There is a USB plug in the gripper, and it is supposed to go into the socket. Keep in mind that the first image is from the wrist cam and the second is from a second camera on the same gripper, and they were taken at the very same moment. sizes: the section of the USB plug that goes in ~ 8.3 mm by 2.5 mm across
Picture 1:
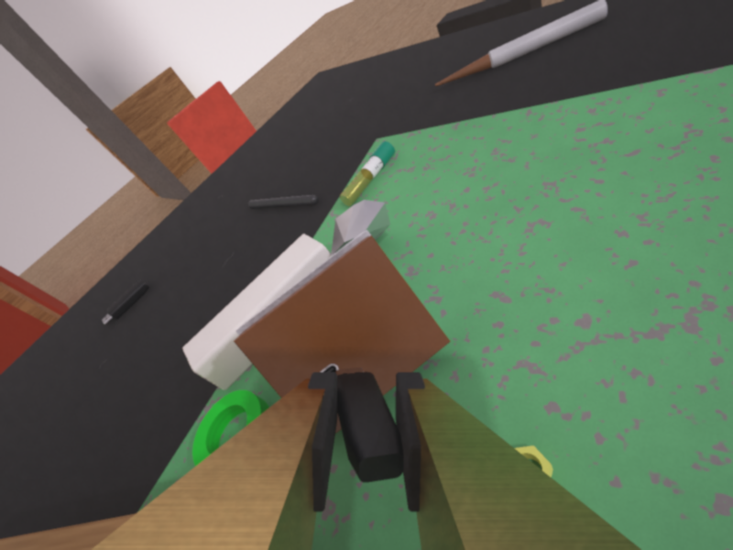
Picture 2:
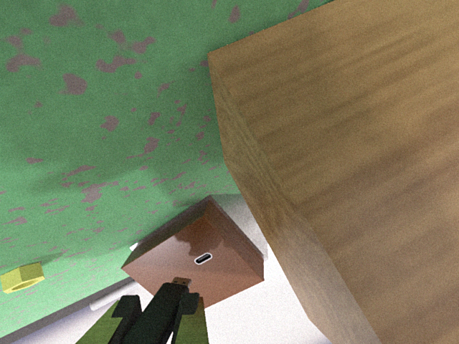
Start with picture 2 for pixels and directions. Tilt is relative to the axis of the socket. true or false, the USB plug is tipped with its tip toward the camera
false
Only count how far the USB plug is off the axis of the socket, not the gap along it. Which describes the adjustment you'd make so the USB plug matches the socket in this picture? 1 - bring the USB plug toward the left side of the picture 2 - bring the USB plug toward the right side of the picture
2
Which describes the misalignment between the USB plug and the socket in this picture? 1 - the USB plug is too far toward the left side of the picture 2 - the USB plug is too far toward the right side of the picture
1
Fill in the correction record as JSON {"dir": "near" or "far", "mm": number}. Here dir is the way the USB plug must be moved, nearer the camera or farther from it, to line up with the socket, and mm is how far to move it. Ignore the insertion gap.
{"dir": "near", "mm": 5.9}
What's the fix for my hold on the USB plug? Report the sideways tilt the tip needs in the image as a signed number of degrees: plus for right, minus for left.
-9°
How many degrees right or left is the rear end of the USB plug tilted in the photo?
9° left.
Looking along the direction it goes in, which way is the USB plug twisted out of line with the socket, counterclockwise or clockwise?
It's twisted 37° clockwise out of line.
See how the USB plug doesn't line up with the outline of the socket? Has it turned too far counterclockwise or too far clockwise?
clockwise
